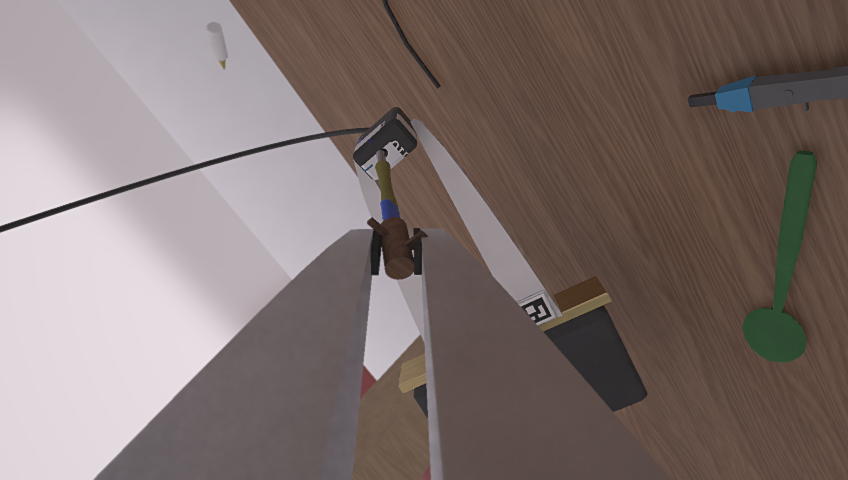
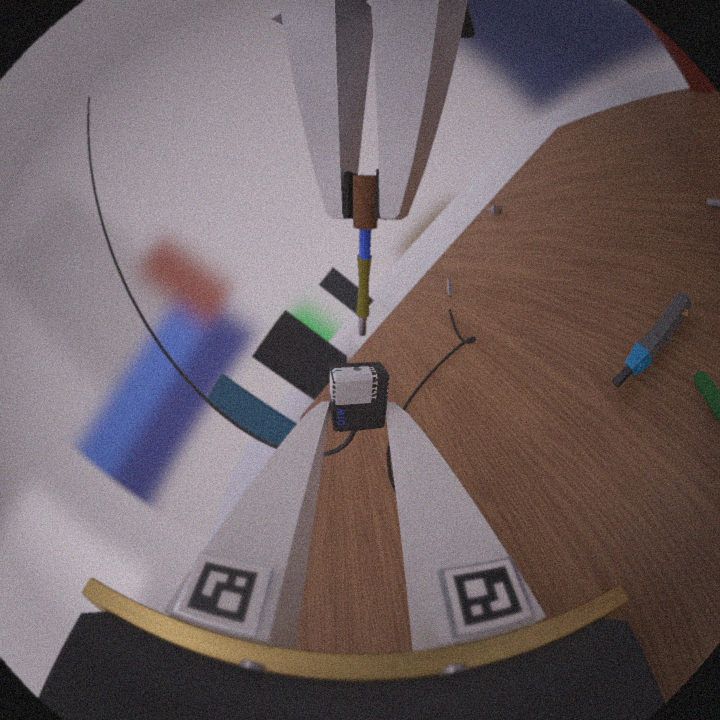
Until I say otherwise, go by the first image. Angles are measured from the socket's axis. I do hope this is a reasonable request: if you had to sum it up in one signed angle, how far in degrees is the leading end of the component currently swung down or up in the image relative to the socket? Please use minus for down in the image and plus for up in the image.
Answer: +14.3°

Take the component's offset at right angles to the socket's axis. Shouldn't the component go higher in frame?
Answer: No

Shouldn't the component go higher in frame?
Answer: No

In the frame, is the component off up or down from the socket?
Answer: up

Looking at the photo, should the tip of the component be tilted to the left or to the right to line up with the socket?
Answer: To the right.

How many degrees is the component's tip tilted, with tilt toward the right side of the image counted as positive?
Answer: -7.0°

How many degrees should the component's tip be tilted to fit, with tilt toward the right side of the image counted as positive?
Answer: 7.0°
